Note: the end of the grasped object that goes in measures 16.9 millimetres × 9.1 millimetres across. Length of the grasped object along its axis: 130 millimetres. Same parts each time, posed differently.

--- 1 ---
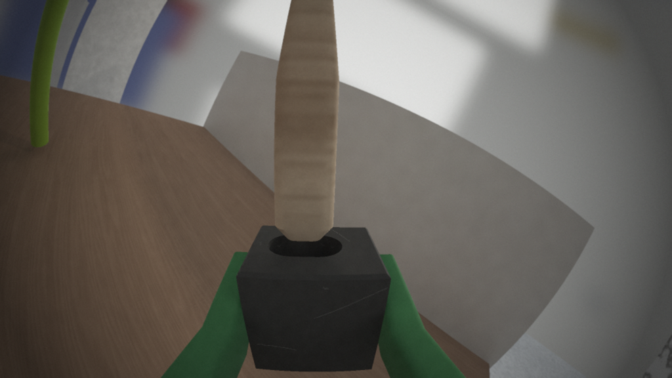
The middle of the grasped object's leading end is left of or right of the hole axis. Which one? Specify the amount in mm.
0 mm
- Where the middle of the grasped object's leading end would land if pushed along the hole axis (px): (304, 244)
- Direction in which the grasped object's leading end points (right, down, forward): [-0.04, 0.97, 0.24]
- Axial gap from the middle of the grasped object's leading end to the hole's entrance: 3 mm

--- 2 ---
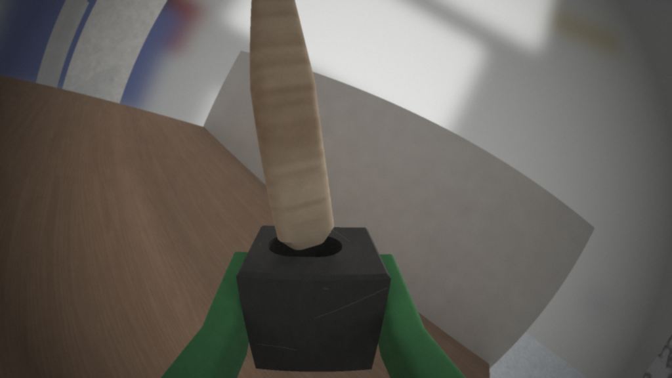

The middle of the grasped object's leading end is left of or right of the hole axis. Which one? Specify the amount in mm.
Right, 1 mm
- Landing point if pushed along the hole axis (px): (308, 246)
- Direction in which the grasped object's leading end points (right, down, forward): [0.12, 0.95, 0.30]
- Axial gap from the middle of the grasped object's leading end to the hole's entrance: 1 mm

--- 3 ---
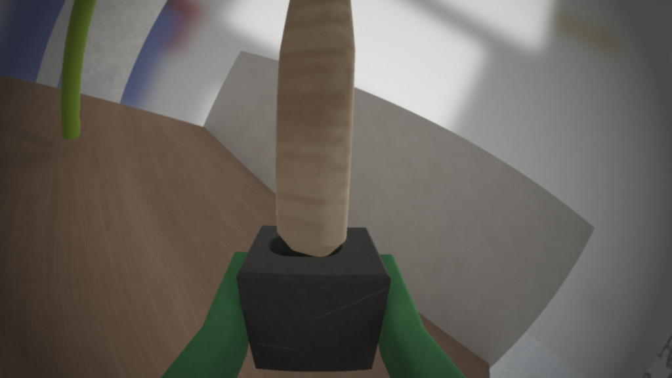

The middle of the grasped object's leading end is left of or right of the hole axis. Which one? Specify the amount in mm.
Right, 1 mm
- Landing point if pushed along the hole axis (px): (310, 270)
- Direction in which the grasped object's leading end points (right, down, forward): [-0.04, 0.97, 0.25]
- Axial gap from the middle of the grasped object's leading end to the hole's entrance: 6 mm

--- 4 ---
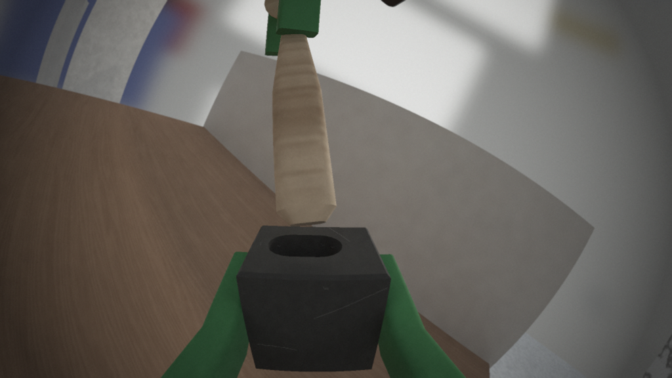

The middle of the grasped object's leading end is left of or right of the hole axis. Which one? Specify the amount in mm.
Right, 1 mm
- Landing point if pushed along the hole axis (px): (307, 249)
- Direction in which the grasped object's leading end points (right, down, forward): [0.12, 0.96, -0.27]
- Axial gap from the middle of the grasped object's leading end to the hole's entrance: 8 mm

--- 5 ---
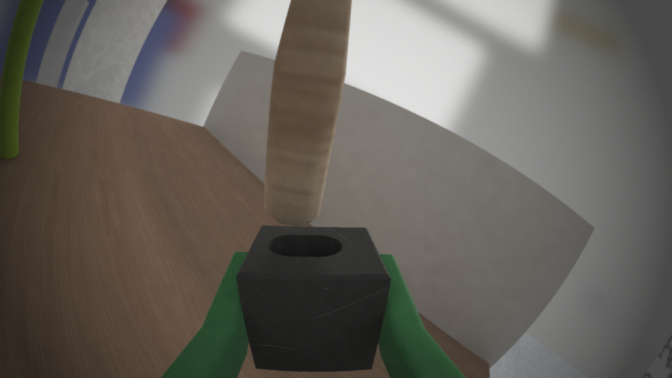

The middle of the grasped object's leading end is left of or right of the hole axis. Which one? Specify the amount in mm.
Left, 4 mm
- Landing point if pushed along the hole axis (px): (291, 237)
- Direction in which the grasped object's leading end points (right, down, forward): [-0.17, 0.83, 0.53]
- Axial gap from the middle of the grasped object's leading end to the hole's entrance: 6 mm

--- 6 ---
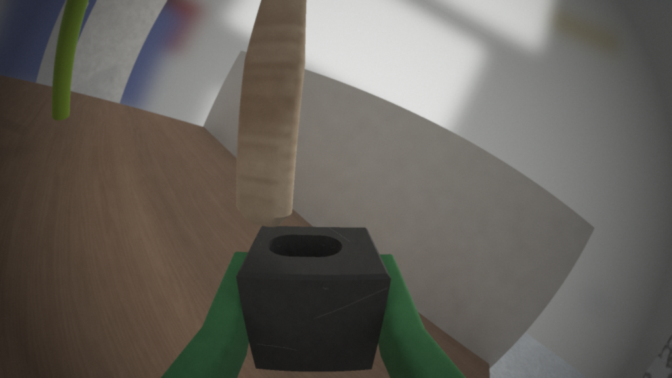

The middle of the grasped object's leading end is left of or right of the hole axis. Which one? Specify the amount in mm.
Left, 12 mm
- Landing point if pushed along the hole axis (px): (264, 243)
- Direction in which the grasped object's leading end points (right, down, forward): [-0.11, 0.96, 0.27]
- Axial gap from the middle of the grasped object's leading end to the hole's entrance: 7 mm

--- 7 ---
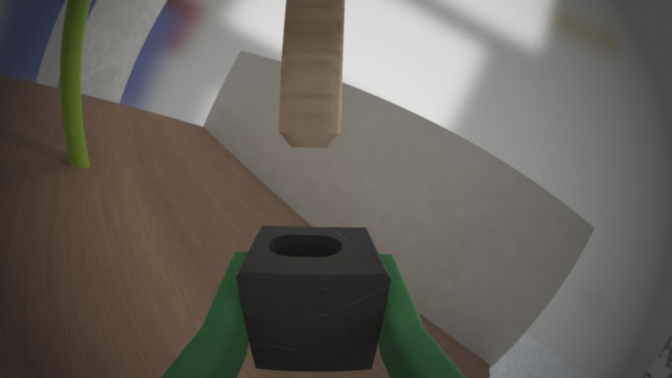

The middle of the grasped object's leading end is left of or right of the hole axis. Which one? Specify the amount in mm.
Right, 1 mm
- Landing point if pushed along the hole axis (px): (307, 242)
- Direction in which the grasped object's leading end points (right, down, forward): [-0.04, 0.97, 0.24]
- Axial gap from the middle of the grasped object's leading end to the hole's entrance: 29 mm

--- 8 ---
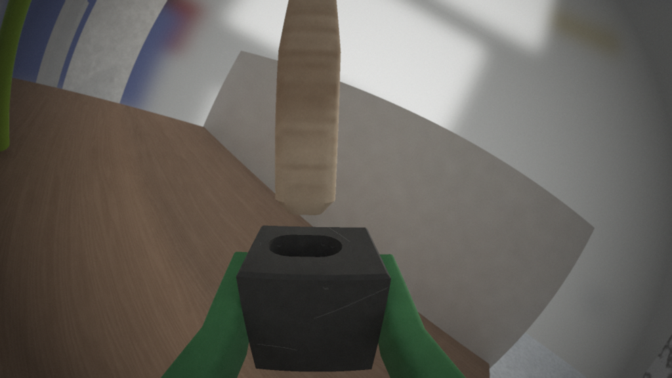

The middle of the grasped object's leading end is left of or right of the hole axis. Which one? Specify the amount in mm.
0 mm
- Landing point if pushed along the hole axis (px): (305, 244)
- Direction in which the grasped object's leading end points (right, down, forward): [-0.04, 0.97, 0.24]
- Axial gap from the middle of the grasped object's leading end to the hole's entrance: 11 mm
